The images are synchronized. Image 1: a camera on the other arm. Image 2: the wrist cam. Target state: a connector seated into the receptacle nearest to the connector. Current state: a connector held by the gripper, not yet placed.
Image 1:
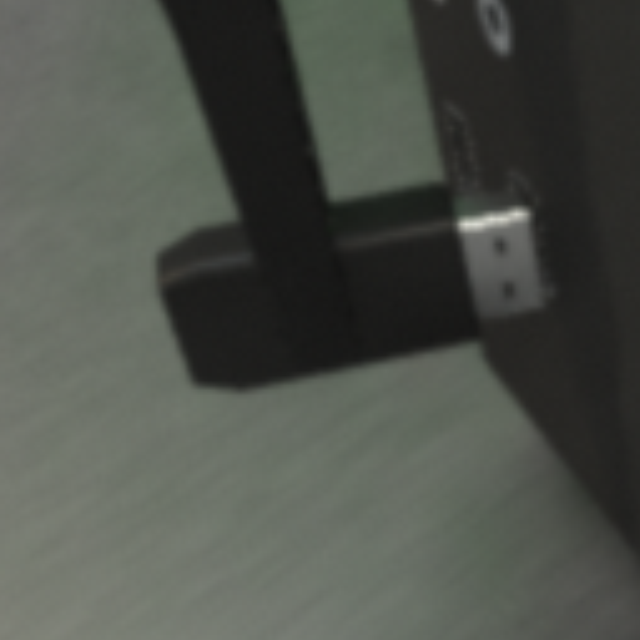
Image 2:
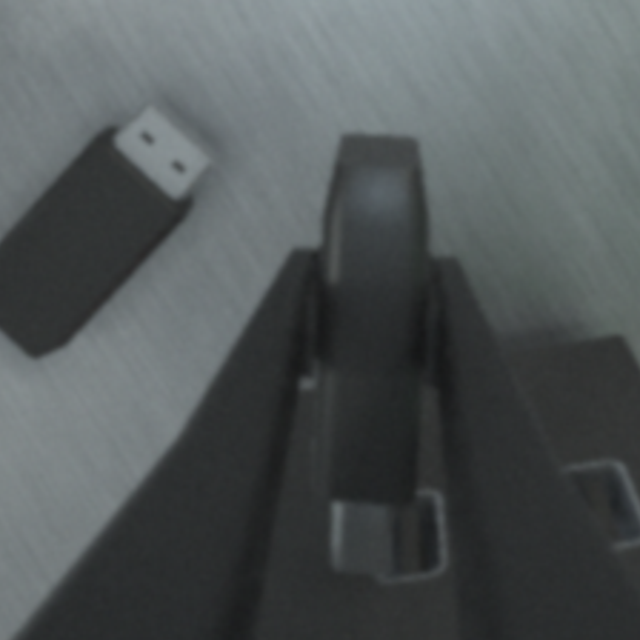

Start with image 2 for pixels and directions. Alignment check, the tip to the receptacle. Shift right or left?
Right
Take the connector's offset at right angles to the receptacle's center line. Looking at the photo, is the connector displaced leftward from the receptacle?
Yes
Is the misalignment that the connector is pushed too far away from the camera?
No
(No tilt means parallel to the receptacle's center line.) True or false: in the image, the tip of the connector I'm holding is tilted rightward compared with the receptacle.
False
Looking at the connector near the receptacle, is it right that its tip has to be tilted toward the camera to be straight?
Yes
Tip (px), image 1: [533, 247]
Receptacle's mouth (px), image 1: [531, 235]
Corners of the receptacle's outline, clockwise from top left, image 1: [510, 171], [534, 196], [551, 297], [528, 271]
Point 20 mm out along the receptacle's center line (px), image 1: [404, 281]
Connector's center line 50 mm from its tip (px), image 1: [176, 320]
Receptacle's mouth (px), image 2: [408, 533]
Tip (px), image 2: [362, 533]
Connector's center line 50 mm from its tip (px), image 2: [379, 150]
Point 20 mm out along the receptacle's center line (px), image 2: [376, 387]
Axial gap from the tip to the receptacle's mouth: 2.1 mm
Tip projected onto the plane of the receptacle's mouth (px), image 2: [365, 548]
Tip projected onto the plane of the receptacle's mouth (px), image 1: [546, 242]
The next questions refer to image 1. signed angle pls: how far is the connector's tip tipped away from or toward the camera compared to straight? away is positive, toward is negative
-12°
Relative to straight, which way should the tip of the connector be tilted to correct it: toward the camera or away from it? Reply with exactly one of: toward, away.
away
